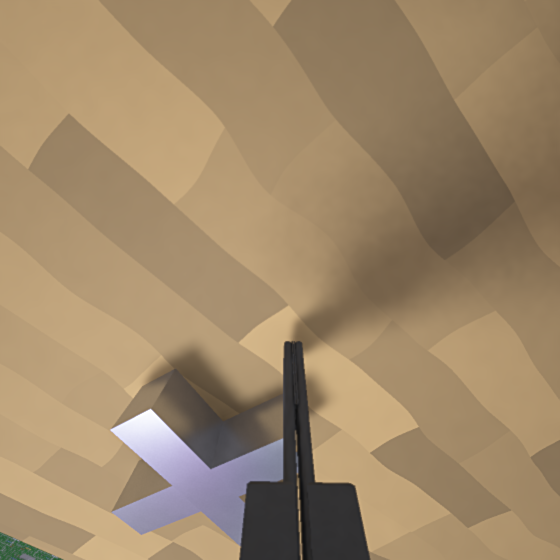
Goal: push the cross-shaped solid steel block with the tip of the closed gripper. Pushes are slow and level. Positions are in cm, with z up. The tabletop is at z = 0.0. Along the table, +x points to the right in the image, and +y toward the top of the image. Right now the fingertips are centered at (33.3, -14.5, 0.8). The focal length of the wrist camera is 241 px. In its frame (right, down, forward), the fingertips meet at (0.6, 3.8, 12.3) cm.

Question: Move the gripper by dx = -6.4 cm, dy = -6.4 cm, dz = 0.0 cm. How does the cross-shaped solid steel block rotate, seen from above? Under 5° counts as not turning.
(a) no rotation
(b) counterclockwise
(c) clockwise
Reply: b

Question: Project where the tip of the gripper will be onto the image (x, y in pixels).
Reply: (183, 443)

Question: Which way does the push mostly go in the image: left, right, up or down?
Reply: left

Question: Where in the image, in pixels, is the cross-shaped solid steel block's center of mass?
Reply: (212, 464)

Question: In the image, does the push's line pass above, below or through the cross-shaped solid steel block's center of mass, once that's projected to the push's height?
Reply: Above it

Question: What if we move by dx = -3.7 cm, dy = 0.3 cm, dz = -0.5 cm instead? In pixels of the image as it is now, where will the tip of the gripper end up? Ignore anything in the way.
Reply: (222, 342)

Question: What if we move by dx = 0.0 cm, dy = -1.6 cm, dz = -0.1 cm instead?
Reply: (291, 378)

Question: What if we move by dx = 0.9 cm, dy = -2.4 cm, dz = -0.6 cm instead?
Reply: (307, 383)

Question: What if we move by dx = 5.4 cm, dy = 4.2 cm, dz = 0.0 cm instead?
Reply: (414, 277)

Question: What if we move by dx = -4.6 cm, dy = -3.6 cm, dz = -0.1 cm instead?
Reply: (209, 406)

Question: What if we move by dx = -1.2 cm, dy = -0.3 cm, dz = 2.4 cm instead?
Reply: (266, 395)

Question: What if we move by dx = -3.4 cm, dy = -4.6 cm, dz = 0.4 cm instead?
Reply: (230, 427)
